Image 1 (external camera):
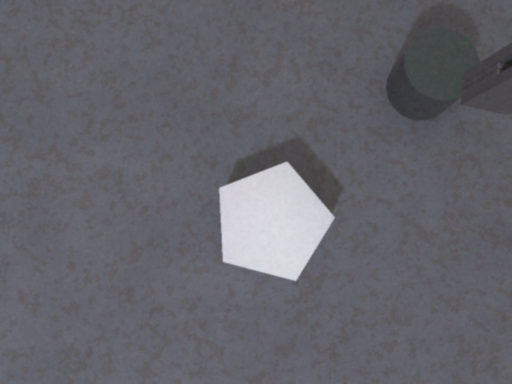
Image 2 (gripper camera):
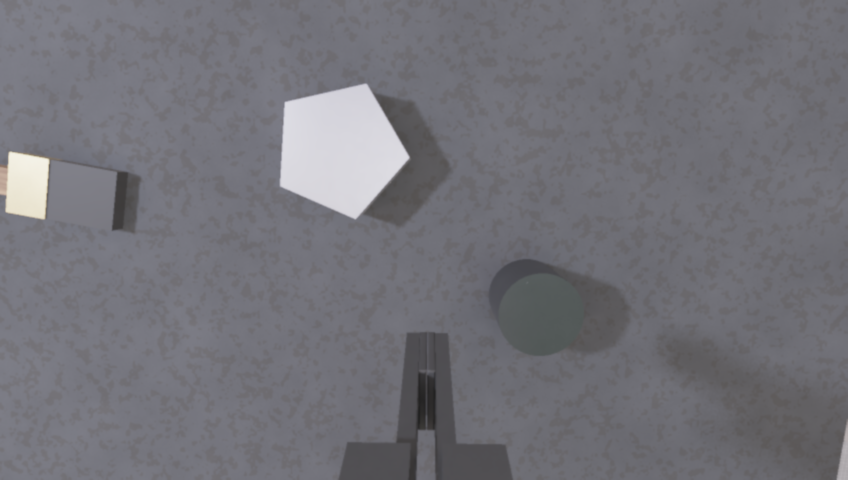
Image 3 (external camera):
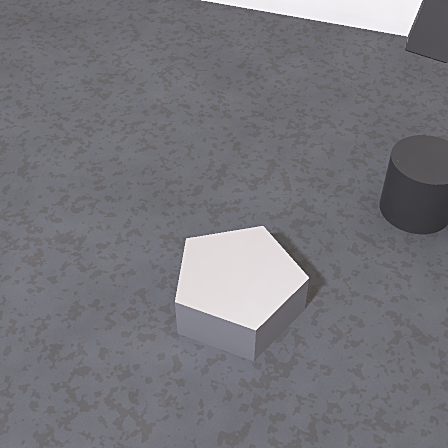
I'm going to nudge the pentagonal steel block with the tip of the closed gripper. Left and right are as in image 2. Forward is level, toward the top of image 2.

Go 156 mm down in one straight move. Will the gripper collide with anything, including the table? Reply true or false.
false
